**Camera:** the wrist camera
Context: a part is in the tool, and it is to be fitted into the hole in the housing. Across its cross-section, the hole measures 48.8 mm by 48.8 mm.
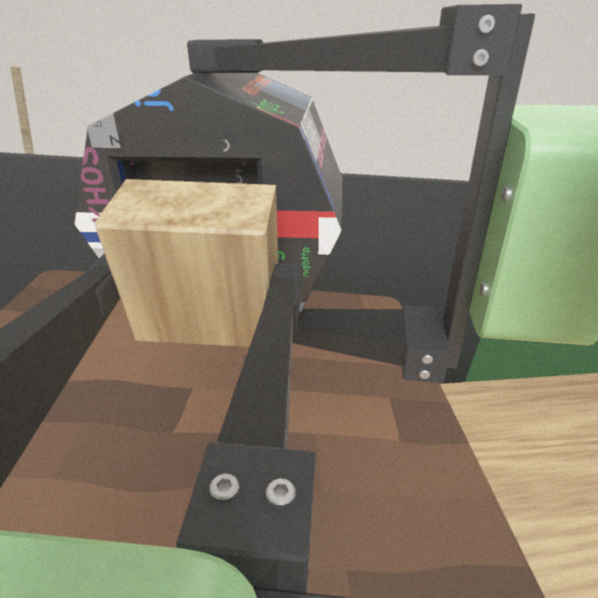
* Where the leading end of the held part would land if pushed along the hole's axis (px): x=215, y=234
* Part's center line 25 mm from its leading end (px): x=193, y=289
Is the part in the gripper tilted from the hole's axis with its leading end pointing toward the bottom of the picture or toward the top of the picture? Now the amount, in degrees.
Up, 10°
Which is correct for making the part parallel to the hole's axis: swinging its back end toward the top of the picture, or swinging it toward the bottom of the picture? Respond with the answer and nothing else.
Up
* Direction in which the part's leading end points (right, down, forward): [0.07, -0.67, 0.74]
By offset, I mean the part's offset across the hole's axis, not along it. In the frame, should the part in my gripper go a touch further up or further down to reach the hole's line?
up
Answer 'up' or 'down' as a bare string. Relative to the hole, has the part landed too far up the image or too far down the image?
down
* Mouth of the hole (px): x=193, y=230
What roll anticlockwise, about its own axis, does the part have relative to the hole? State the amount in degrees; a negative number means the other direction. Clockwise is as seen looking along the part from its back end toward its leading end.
-2
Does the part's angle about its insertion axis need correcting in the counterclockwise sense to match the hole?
Yes.
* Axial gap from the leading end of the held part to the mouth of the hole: 7.5 mm
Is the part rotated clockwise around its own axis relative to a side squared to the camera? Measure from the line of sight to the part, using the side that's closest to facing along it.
No
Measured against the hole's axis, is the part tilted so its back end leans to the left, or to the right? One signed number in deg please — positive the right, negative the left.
1
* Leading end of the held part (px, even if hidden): x=210, y=242
